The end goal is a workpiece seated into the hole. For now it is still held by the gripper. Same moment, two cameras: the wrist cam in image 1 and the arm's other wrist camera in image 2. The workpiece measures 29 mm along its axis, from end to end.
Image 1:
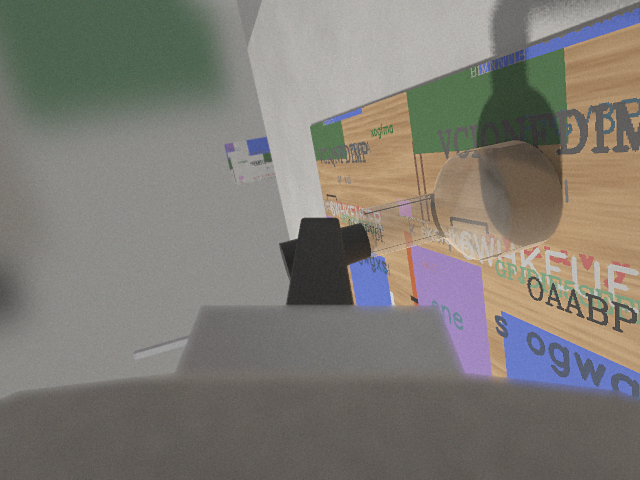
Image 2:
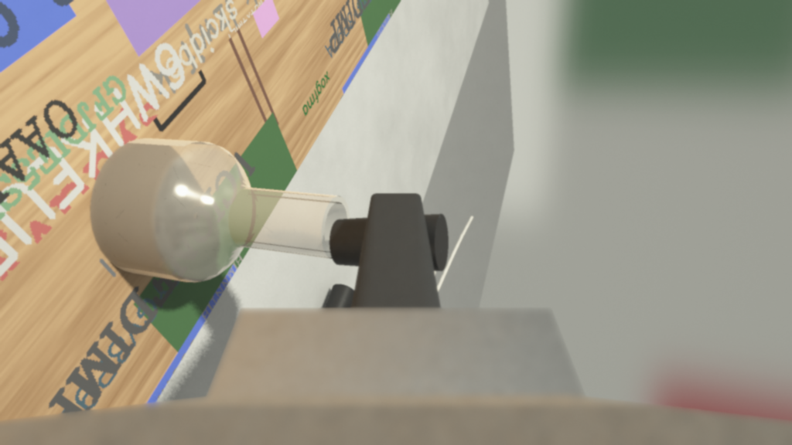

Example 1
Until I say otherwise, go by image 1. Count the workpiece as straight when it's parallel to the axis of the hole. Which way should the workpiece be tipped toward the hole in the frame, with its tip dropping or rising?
dropping
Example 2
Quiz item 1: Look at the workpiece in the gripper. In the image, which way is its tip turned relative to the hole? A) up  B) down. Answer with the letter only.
A
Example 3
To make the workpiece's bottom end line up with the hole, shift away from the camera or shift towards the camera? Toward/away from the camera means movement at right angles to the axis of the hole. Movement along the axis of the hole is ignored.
Away
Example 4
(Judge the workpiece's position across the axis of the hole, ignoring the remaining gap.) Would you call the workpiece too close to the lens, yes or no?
Yes
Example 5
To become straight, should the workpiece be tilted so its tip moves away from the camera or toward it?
It should be tilted so its tip moves away from the camera.
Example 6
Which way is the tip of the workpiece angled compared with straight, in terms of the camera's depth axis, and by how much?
Toward the camera, 6°
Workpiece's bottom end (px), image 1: (364, 240)
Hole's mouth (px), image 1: (366, 233)
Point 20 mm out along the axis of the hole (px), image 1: (314, 246)
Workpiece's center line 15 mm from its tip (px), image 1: (323, 252)
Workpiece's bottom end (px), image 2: (339, 242)
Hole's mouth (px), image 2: (336, 227)
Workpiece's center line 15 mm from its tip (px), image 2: (391, 242)
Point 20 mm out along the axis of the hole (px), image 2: (403, 235)
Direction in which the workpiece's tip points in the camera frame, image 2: [-0.95, 0.01, 0.32]
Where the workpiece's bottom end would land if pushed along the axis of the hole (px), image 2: (328, 240)
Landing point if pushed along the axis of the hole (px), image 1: (372, 238)
